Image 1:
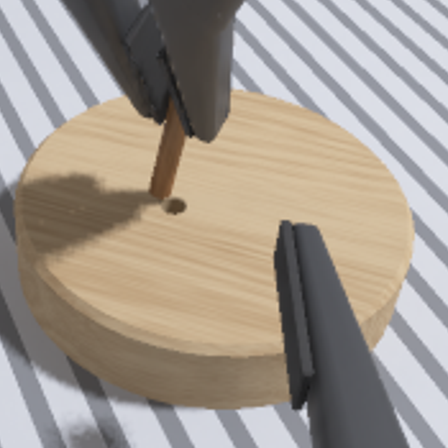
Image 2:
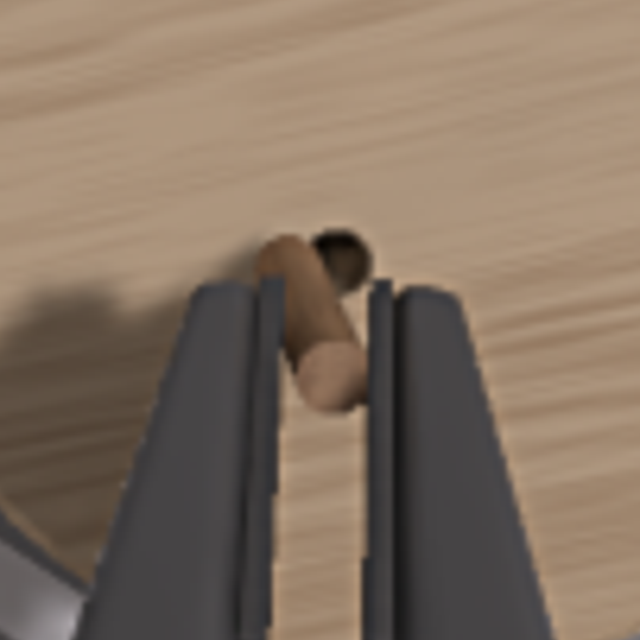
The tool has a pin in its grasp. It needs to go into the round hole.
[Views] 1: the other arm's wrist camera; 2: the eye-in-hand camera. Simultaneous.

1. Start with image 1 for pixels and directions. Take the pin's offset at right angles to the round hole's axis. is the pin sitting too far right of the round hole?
no

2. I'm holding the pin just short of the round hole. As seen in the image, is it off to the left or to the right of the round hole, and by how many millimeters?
To the left, 3 mm

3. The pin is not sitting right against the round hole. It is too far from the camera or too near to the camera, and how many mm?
Too far from the camera, by 2 mm.

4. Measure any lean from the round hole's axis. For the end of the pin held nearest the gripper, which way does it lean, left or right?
right

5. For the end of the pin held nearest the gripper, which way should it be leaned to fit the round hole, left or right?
left
